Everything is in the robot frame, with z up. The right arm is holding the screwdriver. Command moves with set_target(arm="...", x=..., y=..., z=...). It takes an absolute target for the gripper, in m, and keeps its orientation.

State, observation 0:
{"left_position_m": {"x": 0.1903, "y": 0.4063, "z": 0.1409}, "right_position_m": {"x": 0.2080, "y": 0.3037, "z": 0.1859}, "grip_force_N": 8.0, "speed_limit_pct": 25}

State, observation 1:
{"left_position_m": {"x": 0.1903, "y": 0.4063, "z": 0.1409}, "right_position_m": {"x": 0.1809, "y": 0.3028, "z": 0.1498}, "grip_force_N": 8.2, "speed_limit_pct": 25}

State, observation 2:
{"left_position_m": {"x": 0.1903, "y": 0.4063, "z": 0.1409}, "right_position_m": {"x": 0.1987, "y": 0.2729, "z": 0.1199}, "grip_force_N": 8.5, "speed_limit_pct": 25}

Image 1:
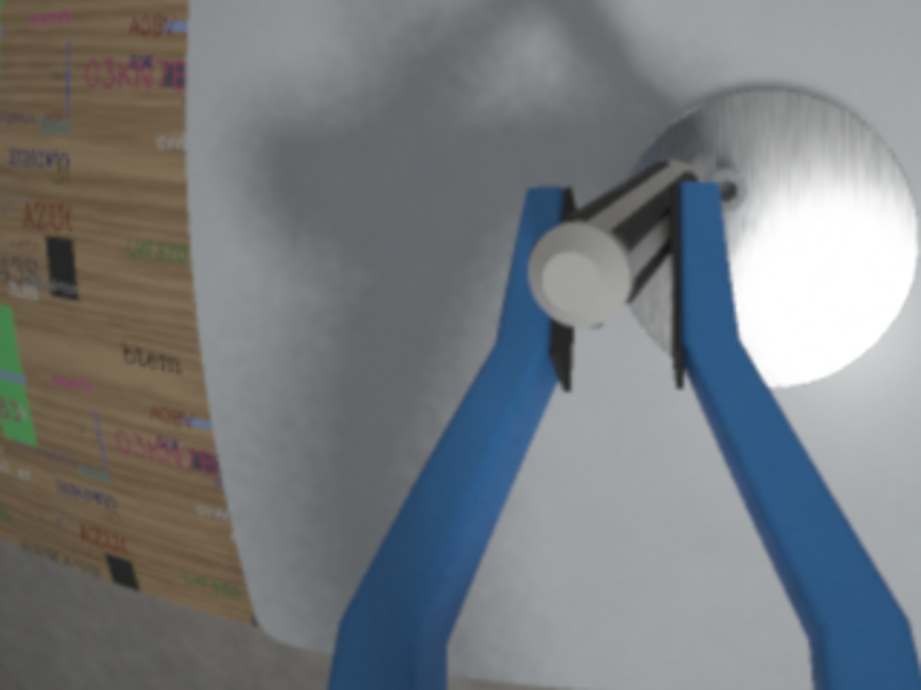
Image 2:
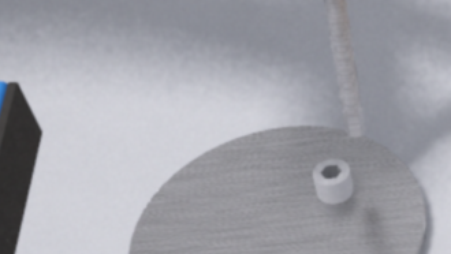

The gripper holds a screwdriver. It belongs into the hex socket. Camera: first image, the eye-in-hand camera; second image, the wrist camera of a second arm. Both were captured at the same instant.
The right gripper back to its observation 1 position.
set_target(arm="right", x=0.1809, y=0.3028, z=0.1498)
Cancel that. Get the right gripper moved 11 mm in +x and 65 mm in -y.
set_target(arm="right", x=0.2097, y=0.2079, z=0.1199)
